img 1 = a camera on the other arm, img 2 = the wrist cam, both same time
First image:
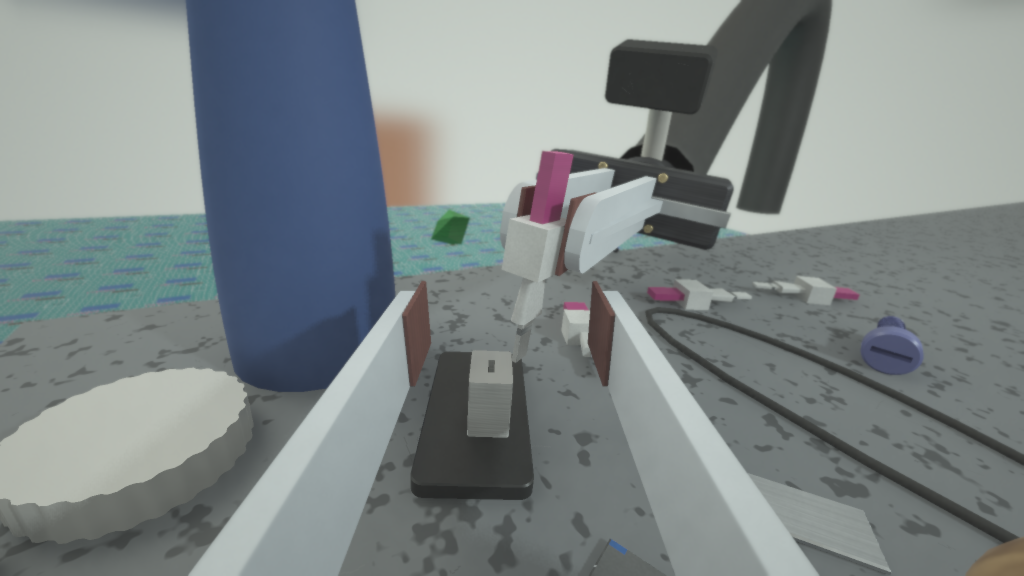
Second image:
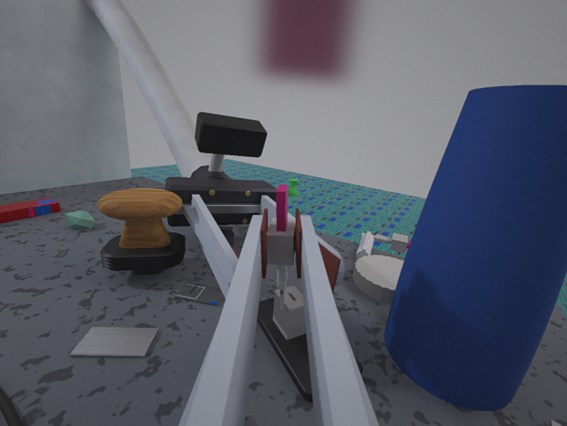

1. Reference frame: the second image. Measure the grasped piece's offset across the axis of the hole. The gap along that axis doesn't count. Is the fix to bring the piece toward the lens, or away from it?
Away from the lens, 9.6 mm.
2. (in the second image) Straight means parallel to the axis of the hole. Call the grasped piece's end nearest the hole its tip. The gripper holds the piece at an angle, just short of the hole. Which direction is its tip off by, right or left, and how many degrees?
Right, 4 degrees
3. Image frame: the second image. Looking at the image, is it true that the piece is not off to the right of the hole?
Yes
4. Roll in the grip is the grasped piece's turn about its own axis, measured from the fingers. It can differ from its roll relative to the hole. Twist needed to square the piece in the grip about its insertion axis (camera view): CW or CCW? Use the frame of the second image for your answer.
CCW
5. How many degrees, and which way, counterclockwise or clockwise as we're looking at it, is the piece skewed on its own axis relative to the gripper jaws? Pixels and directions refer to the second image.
6 degrees clockwise
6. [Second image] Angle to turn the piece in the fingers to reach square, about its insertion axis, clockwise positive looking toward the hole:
-6°
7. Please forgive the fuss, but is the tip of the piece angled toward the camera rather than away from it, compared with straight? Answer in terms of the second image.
No
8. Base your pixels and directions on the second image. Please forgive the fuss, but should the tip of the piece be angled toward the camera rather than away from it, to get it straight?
Yes
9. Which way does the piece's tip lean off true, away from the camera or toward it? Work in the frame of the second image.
Away
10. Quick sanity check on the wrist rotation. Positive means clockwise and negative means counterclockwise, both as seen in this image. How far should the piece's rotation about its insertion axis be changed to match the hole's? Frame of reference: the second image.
-34°
